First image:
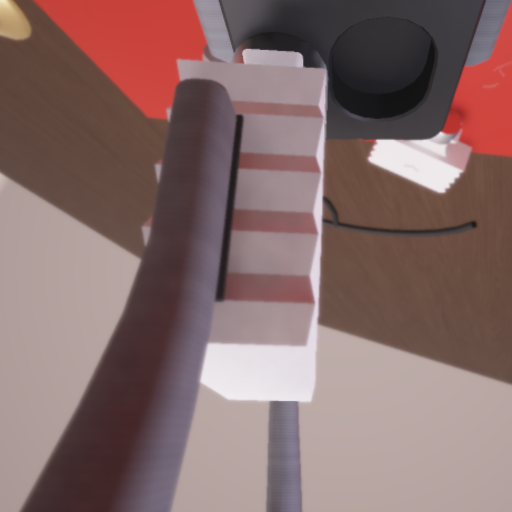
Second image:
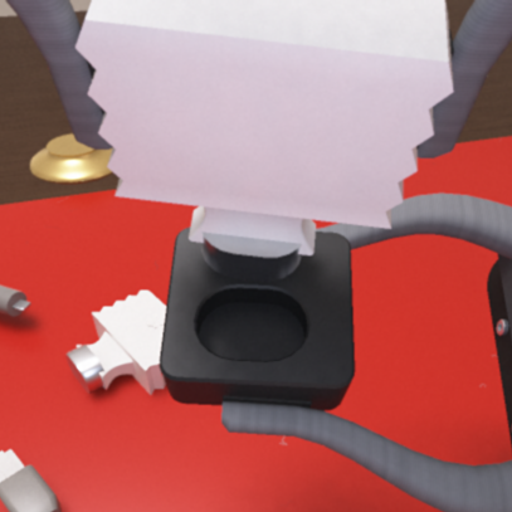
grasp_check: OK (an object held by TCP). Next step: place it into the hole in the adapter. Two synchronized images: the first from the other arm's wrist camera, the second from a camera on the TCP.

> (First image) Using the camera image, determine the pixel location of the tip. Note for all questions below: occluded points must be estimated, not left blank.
(281, 83)

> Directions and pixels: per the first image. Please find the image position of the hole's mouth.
(381, 77)

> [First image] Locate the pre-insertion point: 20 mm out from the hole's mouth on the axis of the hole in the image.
(382, 163)

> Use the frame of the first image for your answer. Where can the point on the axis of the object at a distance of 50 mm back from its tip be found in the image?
(259, 324)

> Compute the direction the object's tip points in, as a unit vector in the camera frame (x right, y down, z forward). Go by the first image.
[0.02, -0.93, 0.37]

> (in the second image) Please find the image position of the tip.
(251, 251)

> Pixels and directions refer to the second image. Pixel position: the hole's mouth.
(251, 321)

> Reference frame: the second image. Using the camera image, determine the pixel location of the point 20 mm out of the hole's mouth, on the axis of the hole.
(252, 273)

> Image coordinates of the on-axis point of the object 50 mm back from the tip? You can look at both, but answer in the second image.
(267, 62)

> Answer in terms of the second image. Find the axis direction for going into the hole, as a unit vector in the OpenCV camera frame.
[0.00, 0.40, 0.92]

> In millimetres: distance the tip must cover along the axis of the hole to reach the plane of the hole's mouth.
1 mm

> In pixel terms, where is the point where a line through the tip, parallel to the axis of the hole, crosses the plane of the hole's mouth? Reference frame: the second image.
(251, 253)

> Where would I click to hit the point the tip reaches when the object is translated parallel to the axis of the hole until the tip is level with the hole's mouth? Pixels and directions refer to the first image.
(282, 80)

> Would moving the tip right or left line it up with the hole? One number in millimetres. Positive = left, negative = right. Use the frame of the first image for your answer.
-20

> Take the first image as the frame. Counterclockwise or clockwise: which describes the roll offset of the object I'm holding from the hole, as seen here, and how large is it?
Clockwise, 3°.

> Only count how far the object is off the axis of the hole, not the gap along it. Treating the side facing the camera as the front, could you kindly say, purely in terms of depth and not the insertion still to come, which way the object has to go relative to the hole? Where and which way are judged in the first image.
Toward the front

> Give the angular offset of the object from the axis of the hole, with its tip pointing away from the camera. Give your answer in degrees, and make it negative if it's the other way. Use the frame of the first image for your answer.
2

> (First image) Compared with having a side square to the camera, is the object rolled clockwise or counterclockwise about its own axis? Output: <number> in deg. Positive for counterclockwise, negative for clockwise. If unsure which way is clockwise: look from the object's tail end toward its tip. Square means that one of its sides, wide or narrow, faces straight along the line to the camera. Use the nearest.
8

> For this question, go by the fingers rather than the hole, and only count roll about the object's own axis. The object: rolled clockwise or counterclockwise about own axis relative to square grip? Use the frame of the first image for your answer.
Clockwise

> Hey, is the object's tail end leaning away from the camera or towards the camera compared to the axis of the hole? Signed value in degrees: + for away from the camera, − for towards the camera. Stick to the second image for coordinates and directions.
0
